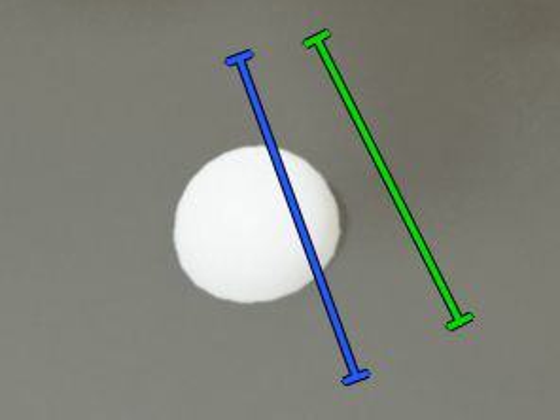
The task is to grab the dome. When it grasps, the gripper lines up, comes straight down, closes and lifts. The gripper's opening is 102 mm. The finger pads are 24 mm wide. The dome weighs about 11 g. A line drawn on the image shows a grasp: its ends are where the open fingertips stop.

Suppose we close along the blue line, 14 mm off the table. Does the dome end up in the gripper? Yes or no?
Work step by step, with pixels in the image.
Open fingertips: (239, 58) and (356, 377)
Way in: clear.
The fingers overlap it by 7 mm from their tips.
They meet a corner or a slope.
That's too steep for friction to hold.
Answer: No
